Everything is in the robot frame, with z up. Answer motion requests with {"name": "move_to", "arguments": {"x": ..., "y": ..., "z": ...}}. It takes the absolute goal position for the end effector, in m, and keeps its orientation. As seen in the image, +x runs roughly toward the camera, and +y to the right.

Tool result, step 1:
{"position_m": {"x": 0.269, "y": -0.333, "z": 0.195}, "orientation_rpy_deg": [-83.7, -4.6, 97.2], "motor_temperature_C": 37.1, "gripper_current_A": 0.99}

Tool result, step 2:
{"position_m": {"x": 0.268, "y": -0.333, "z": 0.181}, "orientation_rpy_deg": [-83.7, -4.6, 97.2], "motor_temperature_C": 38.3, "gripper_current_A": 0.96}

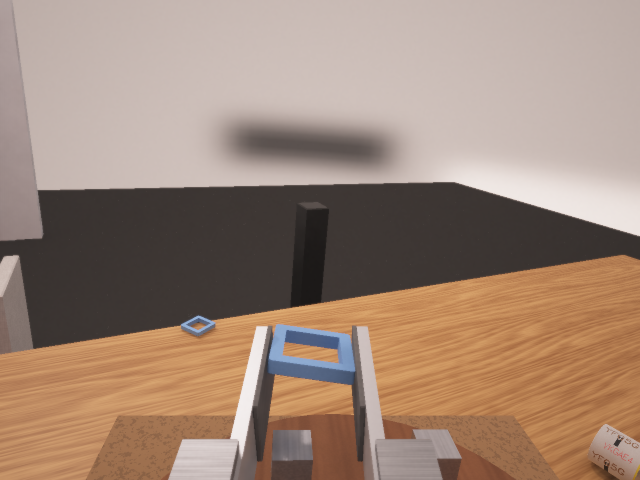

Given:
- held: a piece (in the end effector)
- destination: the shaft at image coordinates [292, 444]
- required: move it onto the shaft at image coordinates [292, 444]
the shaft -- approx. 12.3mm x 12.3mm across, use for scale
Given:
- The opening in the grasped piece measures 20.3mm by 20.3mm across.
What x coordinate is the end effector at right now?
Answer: 0.268
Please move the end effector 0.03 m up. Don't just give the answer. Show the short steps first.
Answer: Now at {"x": 0.268, "y": -0.333, "z": 0.181}
Move by {"x": 0.000, "y": 0.000, "z": 0.030}
x: 0.268 + 0.000 = 0.268
y: -0.333 + 0.000 = -0.333
z: 0.181 + 0.030 = 0.211
So: {"name": "move_to", "arguments": {"x": 0.268, "y": -0.333, "z": 0.211}}
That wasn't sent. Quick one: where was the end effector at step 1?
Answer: {"x": 0.269, "y": -0.333, "z": 0.195}
